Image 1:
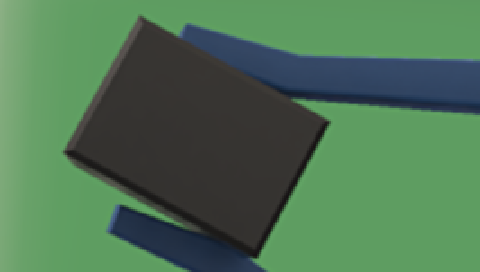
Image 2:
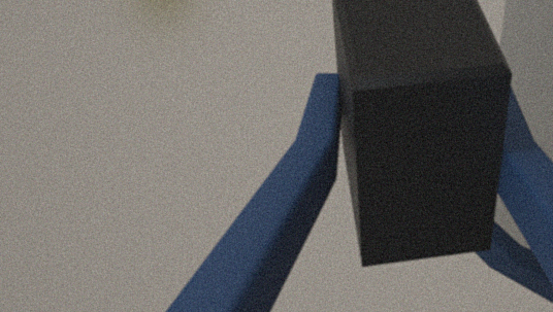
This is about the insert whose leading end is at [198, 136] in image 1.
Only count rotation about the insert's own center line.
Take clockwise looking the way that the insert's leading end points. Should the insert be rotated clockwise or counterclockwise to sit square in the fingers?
Clockwise
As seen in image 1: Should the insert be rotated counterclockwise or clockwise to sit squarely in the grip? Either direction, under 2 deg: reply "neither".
Counterclockwise
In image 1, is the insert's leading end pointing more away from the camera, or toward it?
Toward
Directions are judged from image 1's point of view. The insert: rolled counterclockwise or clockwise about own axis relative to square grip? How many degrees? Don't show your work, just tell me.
Clockwise, 9 deg
